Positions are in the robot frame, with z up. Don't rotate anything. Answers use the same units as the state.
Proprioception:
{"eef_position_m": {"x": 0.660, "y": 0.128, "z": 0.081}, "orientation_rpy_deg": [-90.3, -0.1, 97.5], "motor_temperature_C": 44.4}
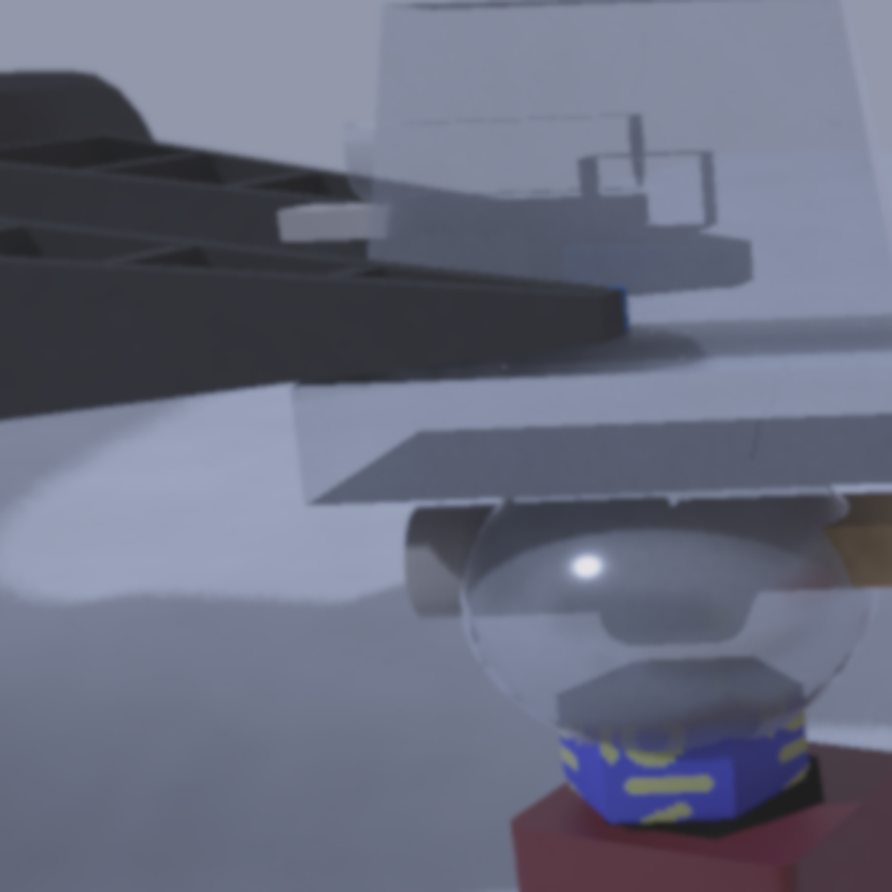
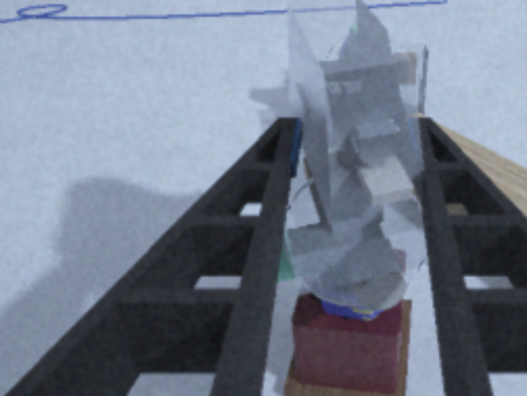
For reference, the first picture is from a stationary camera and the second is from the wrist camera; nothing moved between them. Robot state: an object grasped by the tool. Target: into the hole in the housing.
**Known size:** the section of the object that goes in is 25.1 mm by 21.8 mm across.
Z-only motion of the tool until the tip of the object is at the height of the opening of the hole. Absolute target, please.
{"x": 0.660, "y": 0.128, "z": 0.080}
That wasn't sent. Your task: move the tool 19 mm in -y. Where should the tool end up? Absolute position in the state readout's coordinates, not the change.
{"x": 0.660, "y": 0.109, "z": 0.081}
